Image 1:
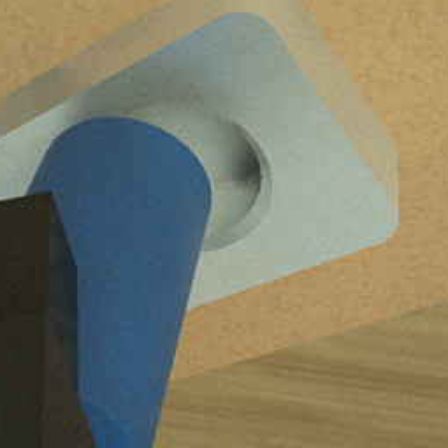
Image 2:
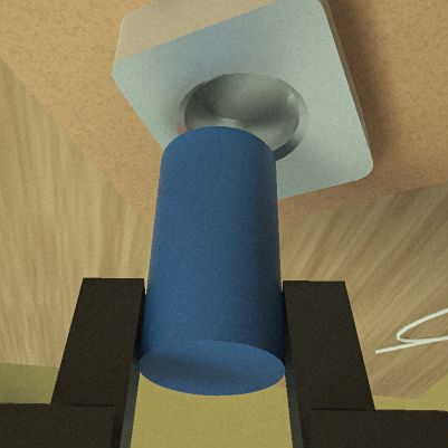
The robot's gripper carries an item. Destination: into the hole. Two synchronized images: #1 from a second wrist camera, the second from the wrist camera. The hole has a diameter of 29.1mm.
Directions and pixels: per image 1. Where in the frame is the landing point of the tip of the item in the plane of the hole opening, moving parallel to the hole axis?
[135, 156]

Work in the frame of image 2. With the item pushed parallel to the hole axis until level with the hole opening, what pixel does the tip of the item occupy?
[218, 140]

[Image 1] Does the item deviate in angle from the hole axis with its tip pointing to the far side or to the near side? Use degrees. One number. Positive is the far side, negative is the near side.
0

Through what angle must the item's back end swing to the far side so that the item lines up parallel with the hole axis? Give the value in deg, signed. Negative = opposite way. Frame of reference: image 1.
0

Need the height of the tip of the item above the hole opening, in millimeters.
9 mm

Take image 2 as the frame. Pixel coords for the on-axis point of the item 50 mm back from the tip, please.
[211, 359]

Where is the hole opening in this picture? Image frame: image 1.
[173, 181]

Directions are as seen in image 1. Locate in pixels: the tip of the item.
[124, 190]

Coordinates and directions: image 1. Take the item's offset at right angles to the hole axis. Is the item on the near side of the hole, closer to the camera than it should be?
Yes

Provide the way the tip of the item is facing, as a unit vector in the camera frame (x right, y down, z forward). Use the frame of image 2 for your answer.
[0.04, -0.81, 0.59]

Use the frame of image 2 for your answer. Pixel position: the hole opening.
[242, 124]

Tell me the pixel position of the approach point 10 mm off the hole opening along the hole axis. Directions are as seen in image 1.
[164, 219]

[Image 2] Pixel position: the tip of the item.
[218, 167]

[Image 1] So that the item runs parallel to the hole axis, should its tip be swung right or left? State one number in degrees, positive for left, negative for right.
1

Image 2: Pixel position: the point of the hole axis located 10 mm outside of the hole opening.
[242, 153]

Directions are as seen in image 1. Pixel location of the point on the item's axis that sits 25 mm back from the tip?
[85, 296]

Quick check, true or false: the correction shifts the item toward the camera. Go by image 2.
True

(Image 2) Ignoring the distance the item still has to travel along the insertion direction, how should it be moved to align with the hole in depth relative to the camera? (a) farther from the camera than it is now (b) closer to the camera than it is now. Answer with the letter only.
b

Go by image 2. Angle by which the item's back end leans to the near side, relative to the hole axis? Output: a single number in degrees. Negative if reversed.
-1

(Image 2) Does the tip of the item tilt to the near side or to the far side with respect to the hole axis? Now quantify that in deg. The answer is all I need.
near side, 1°
